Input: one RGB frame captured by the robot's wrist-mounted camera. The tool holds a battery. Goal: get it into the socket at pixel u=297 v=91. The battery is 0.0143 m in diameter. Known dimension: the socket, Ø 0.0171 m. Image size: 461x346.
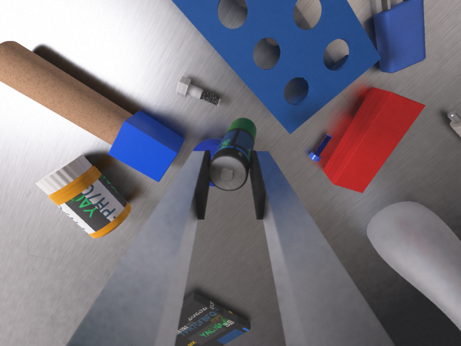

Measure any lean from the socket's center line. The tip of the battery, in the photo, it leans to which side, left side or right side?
right
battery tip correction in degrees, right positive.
-9
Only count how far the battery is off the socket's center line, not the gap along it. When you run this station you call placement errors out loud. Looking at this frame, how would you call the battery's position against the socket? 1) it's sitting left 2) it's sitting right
1
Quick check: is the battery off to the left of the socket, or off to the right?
It's off to the left.
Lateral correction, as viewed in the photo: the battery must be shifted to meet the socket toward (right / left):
Right
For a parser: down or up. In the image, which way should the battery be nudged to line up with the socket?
up
